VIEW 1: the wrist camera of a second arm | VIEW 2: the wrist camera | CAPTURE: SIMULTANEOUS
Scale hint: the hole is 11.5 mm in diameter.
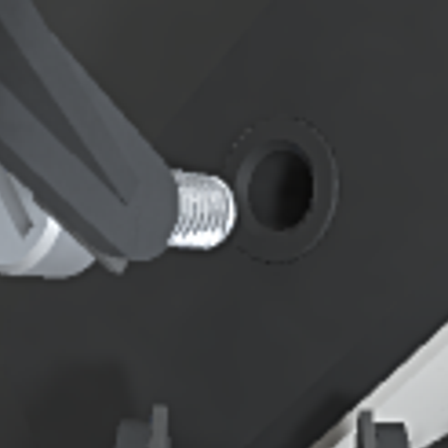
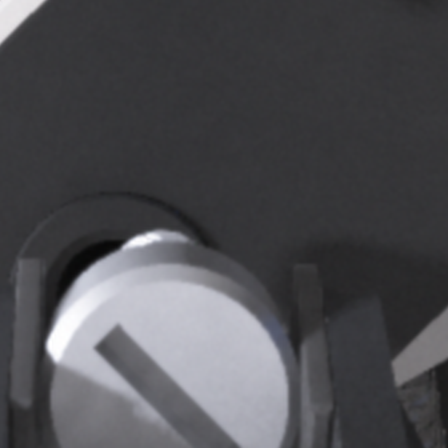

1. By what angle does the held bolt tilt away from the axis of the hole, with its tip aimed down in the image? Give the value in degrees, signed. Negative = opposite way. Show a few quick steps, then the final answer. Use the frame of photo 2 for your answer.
Tip at (161, 282)
30 mm back along its center line: (168, 379)
If it were straight, that would be at (161, 386)
The difference has a component of 6.8 px up in the image
At about 13.45 px/mm, that's 6.8 / 13.45 = 0.5 mm
Its tail end leans asin(0.5 / 30) = 1° that way, so its tip points down in the image
=> 1
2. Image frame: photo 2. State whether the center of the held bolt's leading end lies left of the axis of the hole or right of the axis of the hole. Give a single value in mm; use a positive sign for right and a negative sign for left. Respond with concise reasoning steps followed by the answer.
Tip at (161, 282), hole at (115, 302)
Gap along the axis ≈ 8.6 mm
Pushed straight in, it lands at (162, 259)
Its miss has a component of 46.5 px right
Scale that way ≈ 10.54 px/mm
Offset = 46.5 / 10.54 = 4.4 mm
=> 4.4
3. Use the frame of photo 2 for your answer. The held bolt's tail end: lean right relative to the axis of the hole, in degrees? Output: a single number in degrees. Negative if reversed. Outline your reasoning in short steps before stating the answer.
Tip at (161, 282)
30 mm back along its center line: (168, 379)
If it were straight, that would be at (161, 386)
The difference has a component of 6.8 px right
At about 13.5 px/mm, that's 6.8 / 13.5 = 0.5 mm
Its tail end leans asin(0.5 / 30) = 1° that way, so its tip points left
=> 1
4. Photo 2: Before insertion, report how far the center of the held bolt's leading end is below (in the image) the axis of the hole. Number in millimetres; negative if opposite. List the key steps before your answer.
Tip at (161, 282), hole at (115, 302)
Gap along the axis ≈ 8.6 mm
Pushed straight in, it lands at (162, 259)
Its miss has a component of 43.8 px up in the image
Scale that way ≈ 10.51 px/mm
Offset = 43.8 / 10.51 = 4.2 mm
=> -4.2
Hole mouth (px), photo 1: (274, 189)
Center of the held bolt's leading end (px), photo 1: (208, 212)
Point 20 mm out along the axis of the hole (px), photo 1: (180, 172)
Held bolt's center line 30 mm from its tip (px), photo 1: (40, 193)
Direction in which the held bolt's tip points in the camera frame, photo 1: [0.64, 0.11, 0.76]
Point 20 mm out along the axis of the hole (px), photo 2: (109, 366)
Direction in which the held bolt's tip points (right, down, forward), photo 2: [0.01, 0.01, 1.00]
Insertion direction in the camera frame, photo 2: [0.03, -0.01, 1.00]
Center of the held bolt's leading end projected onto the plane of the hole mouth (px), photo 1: (247, 217)
